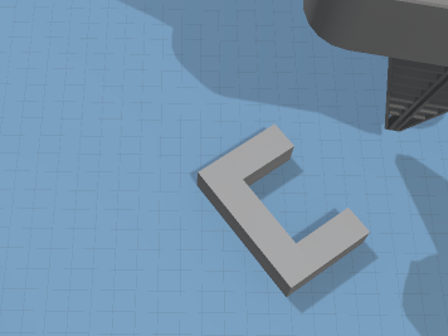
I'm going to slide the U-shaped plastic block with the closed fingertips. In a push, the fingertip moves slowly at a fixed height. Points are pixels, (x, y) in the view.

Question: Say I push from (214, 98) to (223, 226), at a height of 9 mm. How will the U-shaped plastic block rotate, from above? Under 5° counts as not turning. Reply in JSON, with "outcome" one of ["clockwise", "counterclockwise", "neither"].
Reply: {"outcome": "counterclockwise"}

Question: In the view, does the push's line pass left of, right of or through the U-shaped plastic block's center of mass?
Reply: Left of it

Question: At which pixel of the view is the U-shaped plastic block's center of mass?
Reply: (272, 213)
